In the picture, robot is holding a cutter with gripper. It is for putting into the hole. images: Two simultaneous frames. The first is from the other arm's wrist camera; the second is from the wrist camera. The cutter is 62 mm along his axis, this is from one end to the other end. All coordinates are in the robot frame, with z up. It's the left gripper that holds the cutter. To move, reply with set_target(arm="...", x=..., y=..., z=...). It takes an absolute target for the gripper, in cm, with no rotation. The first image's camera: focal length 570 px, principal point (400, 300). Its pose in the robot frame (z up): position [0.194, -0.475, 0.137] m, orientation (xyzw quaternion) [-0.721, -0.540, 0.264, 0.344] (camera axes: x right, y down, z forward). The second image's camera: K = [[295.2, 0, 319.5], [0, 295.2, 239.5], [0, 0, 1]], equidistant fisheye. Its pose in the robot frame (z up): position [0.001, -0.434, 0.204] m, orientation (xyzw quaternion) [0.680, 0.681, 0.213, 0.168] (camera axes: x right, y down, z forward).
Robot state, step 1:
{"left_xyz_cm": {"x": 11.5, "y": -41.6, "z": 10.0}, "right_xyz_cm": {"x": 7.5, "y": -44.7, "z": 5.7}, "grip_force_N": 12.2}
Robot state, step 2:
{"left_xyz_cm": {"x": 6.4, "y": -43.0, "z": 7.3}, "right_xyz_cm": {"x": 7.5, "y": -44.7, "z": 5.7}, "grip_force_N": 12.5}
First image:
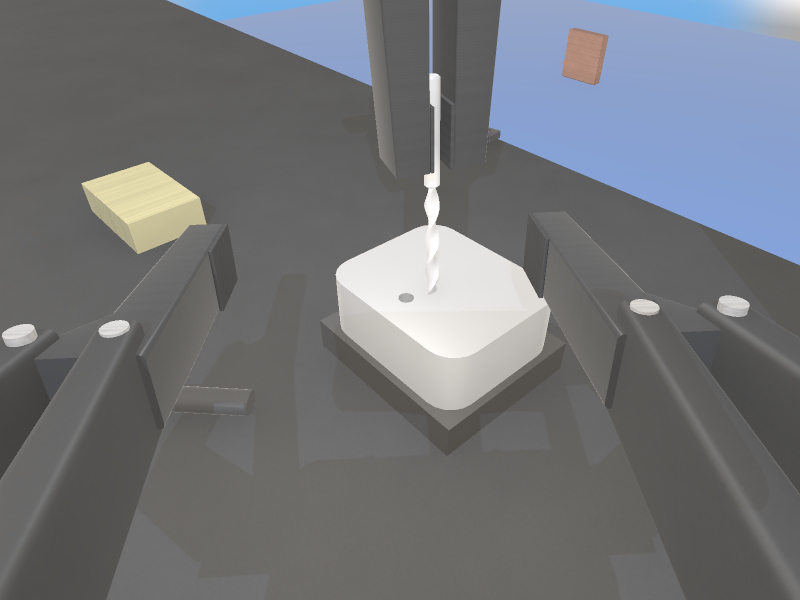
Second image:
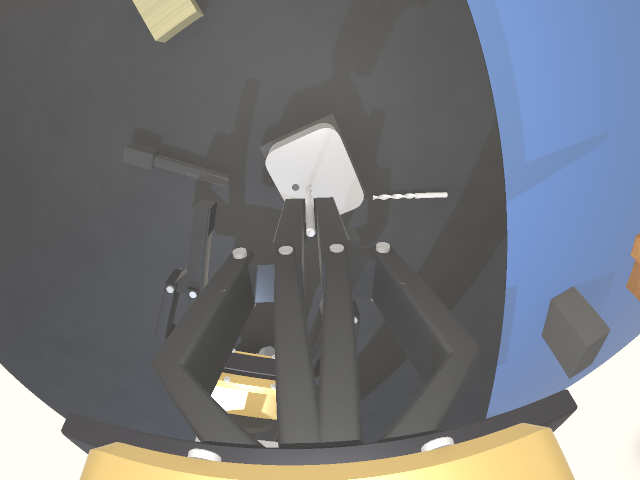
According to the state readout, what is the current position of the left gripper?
{"x": 6.4, "y": -43.0, "z": 7.3}

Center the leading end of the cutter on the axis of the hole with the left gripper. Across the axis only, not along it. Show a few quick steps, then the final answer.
Now at {"x": 6.4, "y": -43.0, "z": 7.3}
Move by {"x": 0.1, "y": -0.8, "z": 0.0}
x: 6.4 + 0.1 = 6.5
y: -43.0 - 0.8 = -43.8
z: 7.3 + 0.0 = 7.3
Answer: set_target(arm="left", x=6.5, y=-43.8, z=7.3)

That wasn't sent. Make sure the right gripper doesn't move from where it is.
set_target(arm="right", x=7.5, y=-44.7, z=5.7)
